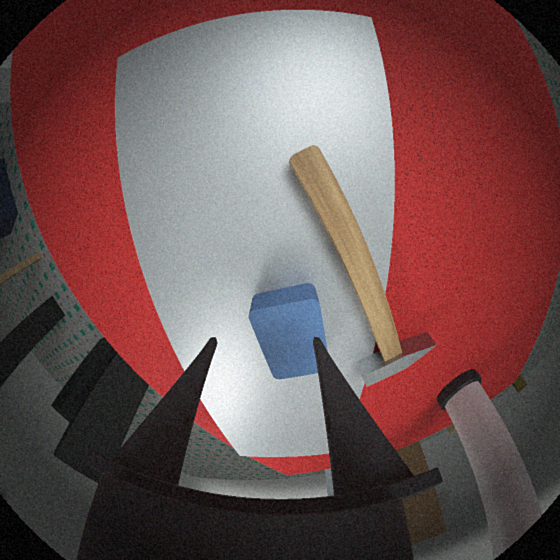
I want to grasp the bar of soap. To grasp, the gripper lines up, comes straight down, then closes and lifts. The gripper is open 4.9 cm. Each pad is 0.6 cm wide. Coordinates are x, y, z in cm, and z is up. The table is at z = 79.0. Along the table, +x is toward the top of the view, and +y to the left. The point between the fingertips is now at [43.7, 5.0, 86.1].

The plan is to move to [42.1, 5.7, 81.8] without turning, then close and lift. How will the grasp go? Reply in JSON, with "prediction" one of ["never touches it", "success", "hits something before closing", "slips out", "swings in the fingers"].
{"prediction": "never touches it"}

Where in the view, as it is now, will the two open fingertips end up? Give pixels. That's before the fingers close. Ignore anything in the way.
[225, 315] and [293, 315]
